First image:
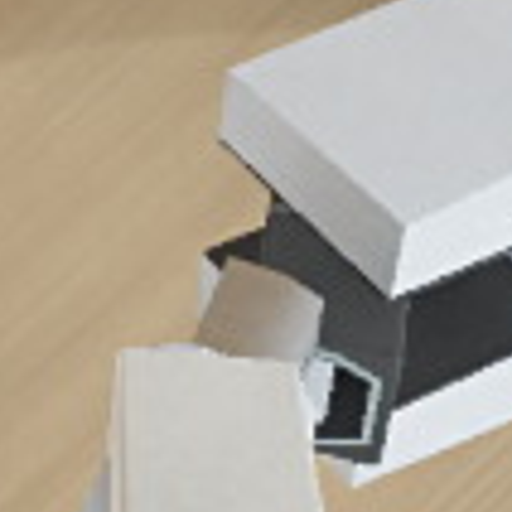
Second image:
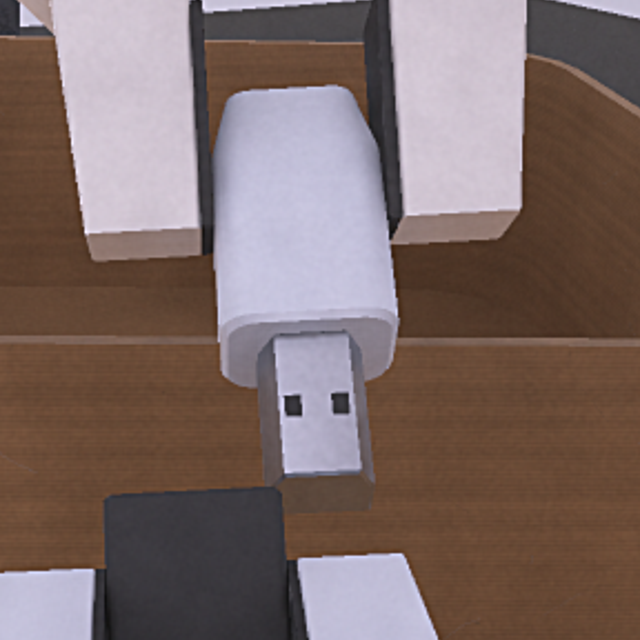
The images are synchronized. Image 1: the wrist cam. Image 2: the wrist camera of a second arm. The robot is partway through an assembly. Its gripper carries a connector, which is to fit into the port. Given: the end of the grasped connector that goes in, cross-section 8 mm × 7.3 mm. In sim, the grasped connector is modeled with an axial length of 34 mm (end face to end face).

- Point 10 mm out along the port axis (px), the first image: (299,499)
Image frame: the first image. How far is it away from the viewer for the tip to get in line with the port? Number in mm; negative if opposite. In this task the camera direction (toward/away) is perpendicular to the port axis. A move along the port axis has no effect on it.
10
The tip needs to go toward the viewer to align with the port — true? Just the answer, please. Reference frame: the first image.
No
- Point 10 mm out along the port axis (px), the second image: (185,382)
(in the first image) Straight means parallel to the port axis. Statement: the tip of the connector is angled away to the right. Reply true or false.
true
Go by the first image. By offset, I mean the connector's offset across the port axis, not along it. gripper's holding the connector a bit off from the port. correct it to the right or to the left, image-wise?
to the right
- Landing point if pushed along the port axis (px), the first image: (274,291)
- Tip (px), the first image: (271,310)
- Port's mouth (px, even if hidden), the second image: (192,511)
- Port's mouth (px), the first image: (313,396)
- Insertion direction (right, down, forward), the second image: [0.04, 0.94, -0.33]
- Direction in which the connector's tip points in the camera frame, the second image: [0.03, 0.89, -0.45]
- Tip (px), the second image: (320,494)
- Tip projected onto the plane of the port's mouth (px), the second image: (322,520)
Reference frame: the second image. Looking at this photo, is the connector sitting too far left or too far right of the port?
It's sitting too far right.
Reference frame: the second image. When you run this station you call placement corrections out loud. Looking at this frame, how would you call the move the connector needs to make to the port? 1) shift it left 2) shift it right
1
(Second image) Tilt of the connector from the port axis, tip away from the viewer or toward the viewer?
Toward
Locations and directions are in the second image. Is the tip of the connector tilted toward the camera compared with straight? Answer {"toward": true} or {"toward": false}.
{"toward": true}
